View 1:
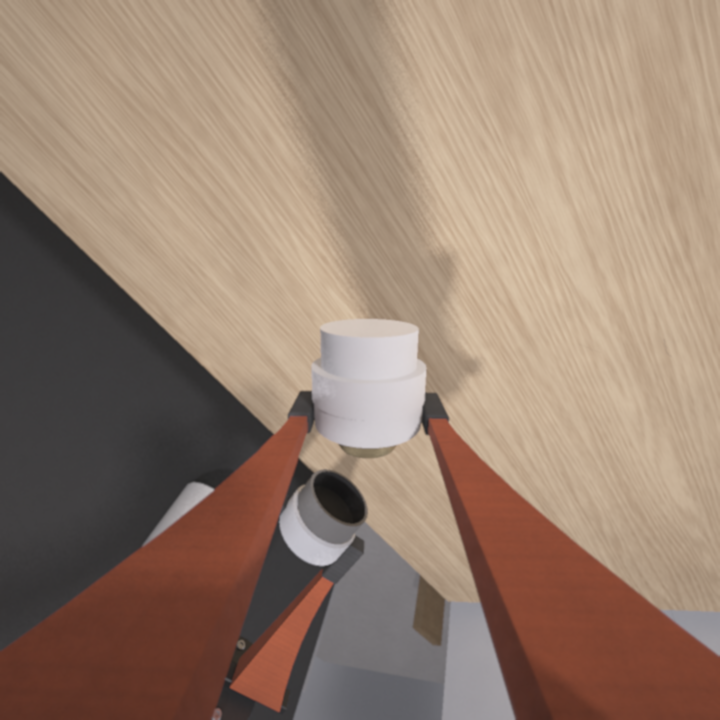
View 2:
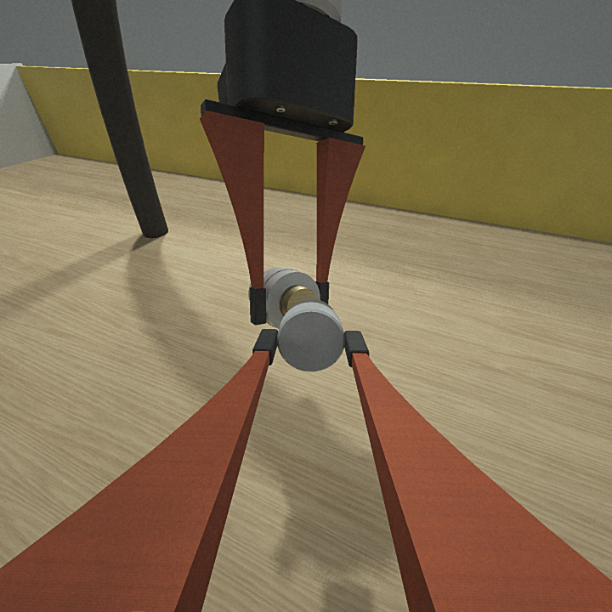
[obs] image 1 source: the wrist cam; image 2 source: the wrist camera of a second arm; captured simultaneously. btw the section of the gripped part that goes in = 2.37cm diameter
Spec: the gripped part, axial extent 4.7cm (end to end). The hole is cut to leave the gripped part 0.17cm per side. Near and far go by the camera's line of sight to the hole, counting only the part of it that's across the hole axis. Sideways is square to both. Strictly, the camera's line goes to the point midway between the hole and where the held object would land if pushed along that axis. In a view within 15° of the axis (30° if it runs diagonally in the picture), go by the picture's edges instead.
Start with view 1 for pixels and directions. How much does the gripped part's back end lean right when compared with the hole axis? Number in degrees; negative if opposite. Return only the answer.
-33
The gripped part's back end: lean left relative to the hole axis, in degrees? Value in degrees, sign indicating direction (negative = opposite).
33
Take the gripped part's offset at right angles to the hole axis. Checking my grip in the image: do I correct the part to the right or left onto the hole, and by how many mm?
Right, 4.8 mm
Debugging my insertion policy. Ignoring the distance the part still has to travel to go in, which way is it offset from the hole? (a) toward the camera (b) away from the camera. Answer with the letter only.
a
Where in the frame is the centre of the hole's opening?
(339, 495)
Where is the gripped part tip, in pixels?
(367, 443)
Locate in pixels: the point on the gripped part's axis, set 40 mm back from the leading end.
(368, 346)
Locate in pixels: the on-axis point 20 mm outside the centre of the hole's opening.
(366, 463)
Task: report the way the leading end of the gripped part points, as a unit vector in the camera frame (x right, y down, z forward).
[-0.01, 0.96, 0.28]
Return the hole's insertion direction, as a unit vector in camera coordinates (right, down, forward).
[-0.56, 0.78, 0.28]
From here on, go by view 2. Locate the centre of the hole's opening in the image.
(311, 324)
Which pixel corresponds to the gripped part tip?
(302, 305)
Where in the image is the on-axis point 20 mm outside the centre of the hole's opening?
(311, 313)
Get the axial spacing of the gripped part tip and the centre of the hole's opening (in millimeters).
29.3 mm
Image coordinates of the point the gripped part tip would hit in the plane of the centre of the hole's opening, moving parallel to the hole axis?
(300, 321)
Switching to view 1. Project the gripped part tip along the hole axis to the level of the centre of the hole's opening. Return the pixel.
(328, 492)
